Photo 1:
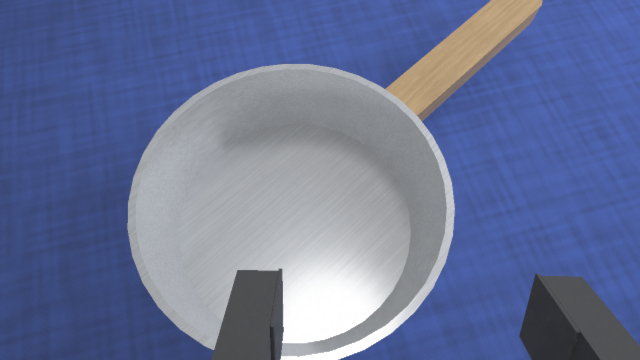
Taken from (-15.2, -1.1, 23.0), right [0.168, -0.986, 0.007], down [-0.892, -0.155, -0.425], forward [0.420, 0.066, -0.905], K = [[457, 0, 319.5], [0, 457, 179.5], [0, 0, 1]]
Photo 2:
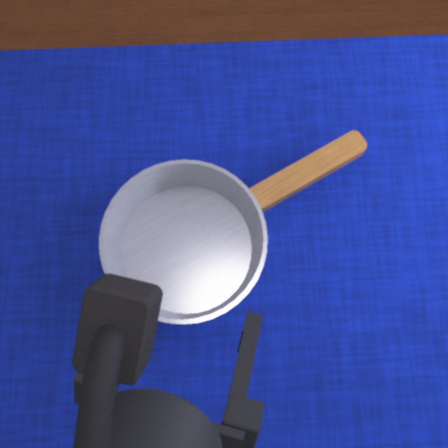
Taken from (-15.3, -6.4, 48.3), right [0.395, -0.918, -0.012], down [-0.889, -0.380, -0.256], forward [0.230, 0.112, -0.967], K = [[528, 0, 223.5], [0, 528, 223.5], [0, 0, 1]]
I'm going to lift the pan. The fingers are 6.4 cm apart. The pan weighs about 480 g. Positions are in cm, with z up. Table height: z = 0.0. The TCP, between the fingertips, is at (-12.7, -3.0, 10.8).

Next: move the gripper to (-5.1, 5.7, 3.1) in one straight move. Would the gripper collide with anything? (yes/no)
yes

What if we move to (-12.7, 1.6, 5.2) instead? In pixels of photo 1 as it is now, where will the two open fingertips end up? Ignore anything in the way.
(173, 307) and (342, 310)

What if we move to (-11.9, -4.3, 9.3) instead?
(332, 290) and (547, 295)
